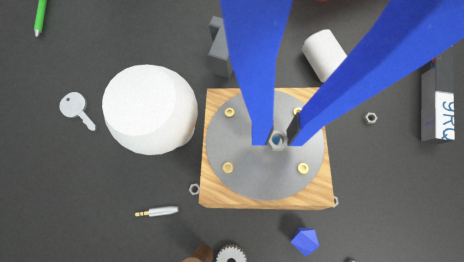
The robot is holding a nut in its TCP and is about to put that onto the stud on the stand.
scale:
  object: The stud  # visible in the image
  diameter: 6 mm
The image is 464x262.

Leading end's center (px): [276, 142]
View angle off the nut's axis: 19 degrees
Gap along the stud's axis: 2.6 mm
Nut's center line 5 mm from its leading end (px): [277, 139]

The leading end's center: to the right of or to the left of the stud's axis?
Right

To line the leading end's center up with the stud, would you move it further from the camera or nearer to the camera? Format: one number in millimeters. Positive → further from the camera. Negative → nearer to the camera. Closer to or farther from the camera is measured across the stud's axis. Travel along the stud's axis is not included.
3.1
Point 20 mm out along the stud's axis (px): [279, 123]
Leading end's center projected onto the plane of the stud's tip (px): [275, 143]
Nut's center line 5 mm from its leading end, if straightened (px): [277, 138]

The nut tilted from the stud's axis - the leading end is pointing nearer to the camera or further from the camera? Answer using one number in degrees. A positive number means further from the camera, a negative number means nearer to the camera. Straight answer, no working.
2
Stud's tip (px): [275, 138]
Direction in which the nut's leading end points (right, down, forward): [-0.02, 0.32, 0.95]
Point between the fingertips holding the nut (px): [276, 137]
